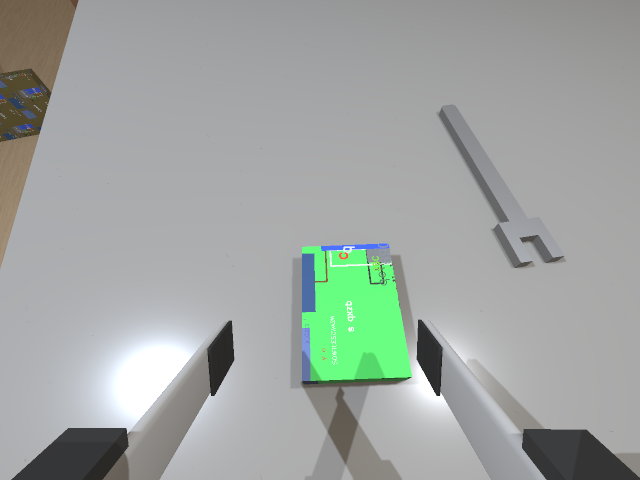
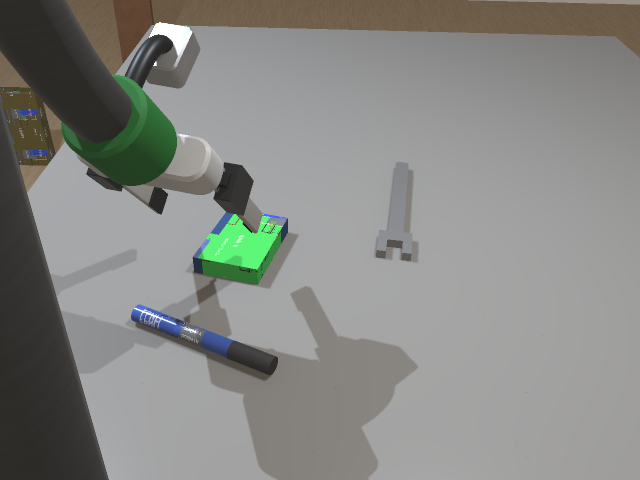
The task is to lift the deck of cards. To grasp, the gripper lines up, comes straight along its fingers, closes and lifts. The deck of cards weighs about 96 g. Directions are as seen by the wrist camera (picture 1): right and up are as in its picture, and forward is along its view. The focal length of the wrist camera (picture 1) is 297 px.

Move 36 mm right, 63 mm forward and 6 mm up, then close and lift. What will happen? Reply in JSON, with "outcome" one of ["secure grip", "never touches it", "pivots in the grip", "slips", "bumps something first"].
{"outcome": "bumps something first"}

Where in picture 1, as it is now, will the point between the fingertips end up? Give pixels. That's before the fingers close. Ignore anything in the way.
(373, 302)

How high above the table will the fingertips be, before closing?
12 mm

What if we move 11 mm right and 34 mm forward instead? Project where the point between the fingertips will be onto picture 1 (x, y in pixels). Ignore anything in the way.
(341, 321)

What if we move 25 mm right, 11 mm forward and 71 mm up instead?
(371, 201)

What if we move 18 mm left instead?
(287, 339)

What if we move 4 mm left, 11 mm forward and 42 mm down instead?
(317, 410)
